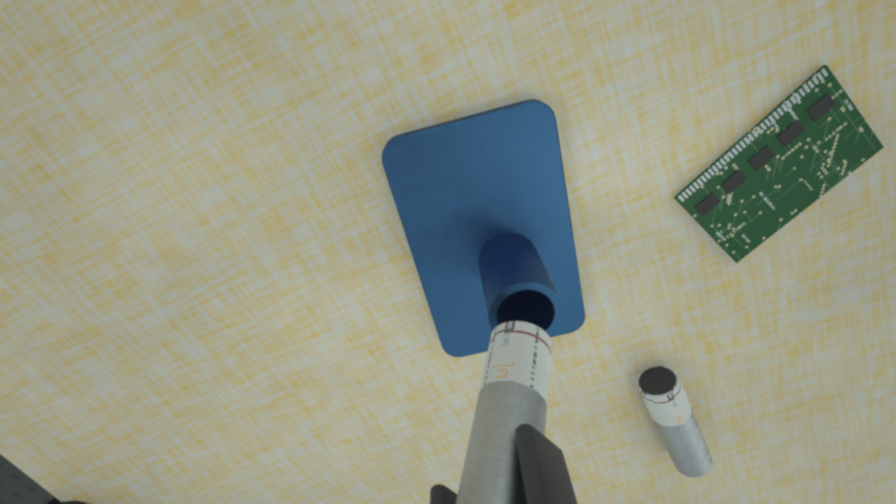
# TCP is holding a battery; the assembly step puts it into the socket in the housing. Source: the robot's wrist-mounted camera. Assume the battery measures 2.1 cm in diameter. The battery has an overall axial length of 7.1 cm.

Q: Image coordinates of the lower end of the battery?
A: (521, 341)

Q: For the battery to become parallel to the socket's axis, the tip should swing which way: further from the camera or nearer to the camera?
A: Further

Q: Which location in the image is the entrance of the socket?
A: (525, 315)

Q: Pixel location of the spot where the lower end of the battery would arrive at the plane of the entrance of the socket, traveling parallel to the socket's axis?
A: (516, 323)

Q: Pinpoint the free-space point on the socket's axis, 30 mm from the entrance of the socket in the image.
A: (543, 369)

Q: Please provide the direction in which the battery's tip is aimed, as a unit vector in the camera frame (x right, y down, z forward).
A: [0.23, -0.62, 0.75]

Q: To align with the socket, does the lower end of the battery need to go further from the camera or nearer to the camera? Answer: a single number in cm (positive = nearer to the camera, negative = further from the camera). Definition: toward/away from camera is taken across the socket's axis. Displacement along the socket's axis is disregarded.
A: 0.26

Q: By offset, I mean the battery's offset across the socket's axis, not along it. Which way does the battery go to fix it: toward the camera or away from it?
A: Toward the camera, 2.6 mm.

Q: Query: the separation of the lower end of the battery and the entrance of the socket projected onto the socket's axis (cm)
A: 1.05 cm
